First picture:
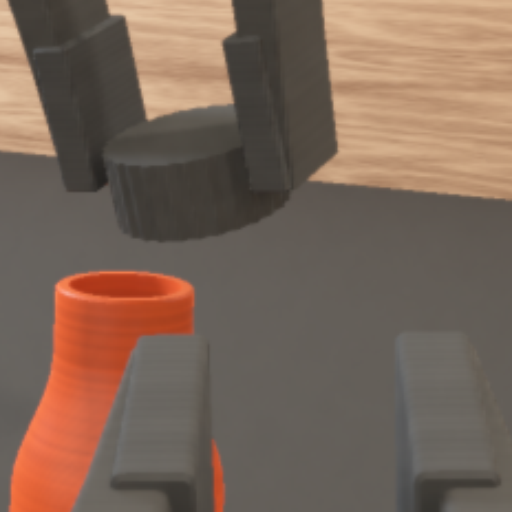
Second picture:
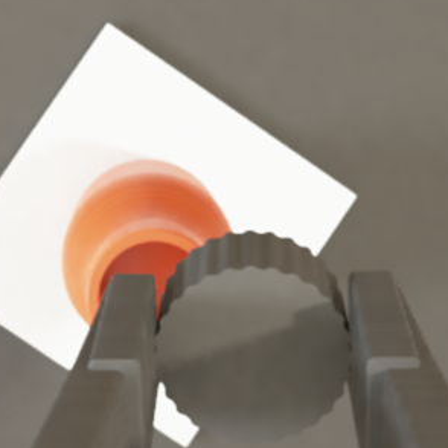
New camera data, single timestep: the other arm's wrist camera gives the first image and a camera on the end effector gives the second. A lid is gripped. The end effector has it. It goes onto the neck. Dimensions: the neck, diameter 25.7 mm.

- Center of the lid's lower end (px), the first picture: (205,206)
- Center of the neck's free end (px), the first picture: (125,285)
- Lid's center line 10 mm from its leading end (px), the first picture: (194,154)
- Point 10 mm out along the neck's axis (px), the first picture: (127,232)
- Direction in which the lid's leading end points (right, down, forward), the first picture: [0.19, 0.95, 0.24]
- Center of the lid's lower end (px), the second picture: (251,314)
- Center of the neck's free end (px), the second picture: (154,297)
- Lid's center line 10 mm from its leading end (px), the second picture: (252,344)
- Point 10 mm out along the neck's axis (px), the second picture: (155,309)
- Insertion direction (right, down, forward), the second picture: [-0.07, -0.02, 1.00]
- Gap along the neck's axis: 16.8 mm
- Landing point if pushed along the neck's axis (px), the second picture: (241,293)
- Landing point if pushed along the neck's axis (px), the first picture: (201,298)
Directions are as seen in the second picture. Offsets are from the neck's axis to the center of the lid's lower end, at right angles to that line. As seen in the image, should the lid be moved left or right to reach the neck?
Left
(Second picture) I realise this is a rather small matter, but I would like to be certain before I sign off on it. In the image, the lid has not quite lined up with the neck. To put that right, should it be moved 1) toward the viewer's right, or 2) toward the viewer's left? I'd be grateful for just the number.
2
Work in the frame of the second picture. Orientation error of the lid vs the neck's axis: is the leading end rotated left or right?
Right
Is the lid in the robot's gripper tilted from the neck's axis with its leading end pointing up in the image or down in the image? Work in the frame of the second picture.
Up
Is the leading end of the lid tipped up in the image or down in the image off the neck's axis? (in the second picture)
Up
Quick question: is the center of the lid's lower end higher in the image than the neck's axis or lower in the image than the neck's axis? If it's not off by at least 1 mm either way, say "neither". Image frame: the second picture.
neither
